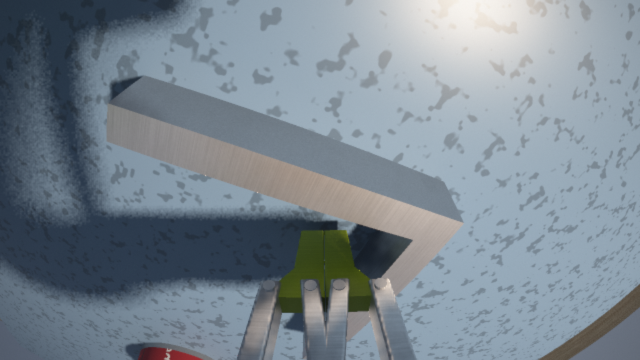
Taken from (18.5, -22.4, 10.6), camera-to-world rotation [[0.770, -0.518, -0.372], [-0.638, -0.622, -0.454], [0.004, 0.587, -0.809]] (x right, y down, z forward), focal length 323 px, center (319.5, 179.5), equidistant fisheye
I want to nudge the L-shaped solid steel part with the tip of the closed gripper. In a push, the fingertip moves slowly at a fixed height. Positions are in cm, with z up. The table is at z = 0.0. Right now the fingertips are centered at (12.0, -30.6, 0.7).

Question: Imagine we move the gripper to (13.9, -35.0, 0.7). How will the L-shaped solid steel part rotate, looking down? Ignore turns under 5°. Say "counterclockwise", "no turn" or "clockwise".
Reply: no turn

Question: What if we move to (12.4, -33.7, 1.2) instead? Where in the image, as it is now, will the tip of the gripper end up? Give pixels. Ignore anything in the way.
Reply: (372, 276)

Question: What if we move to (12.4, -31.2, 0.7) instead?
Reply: (339, 242)

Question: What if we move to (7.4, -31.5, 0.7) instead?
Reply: (268, 286)
